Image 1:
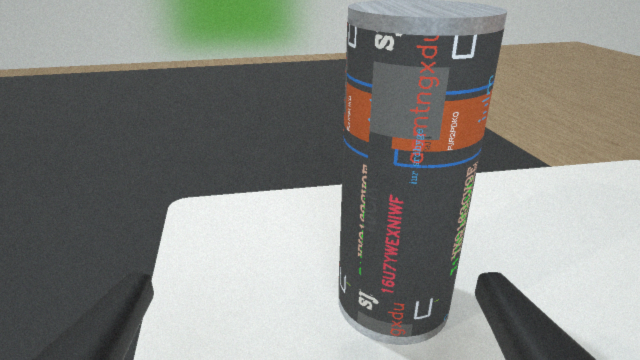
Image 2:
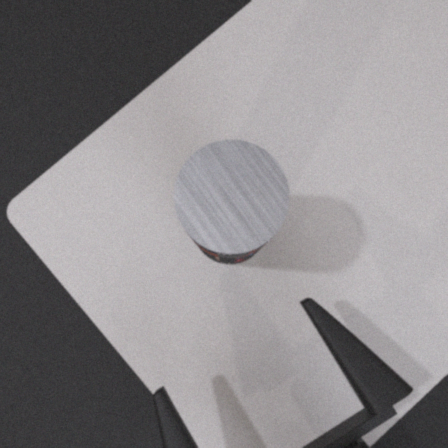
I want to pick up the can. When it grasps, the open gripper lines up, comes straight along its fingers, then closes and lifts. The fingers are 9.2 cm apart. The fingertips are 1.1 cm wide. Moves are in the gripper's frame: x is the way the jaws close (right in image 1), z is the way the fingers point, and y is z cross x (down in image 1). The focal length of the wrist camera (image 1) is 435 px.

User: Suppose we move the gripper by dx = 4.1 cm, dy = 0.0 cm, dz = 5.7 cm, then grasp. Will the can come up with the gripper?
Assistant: Yes

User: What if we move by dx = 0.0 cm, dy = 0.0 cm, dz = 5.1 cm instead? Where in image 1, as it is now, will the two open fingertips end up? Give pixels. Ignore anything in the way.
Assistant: [196, 195] and [434, 195]

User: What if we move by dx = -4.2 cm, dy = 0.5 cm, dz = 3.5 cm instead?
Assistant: [69, 230] and [326, 230]

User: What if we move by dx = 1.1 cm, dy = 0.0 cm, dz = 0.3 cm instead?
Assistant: [196, 277] and [511, 276]
